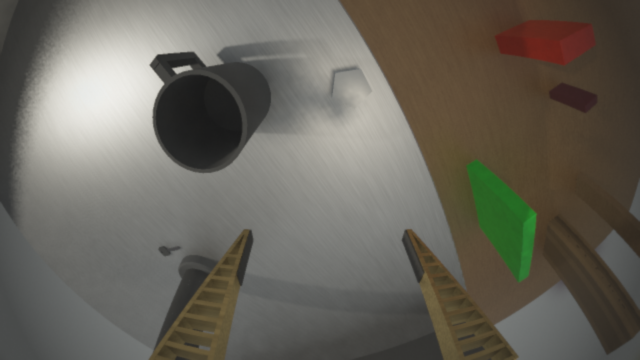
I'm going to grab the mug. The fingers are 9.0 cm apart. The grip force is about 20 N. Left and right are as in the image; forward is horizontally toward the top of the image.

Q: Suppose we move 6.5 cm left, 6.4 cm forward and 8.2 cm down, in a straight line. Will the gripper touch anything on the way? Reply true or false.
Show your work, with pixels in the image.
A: Path of the gripper's tip: (329, 236) to (242, 99)
Height above the table: 15.9 cm to 7.7 cm
Nothing is in the way.
Answer: false

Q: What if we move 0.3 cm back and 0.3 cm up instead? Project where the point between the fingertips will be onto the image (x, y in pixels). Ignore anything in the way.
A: (330, 243)

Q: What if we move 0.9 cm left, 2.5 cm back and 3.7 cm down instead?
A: (314, 227)

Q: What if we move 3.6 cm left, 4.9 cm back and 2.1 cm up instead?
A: (273, 311)

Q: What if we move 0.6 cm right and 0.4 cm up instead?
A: (339, 241)

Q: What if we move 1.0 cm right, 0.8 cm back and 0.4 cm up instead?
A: (346, 250)

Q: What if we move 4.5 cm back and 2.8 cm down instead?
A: (326, 254)

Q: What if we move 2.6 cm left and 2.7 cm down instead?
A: (288, 209)

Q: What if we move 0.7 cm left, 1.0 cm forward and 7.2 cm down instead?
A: (316, 166)
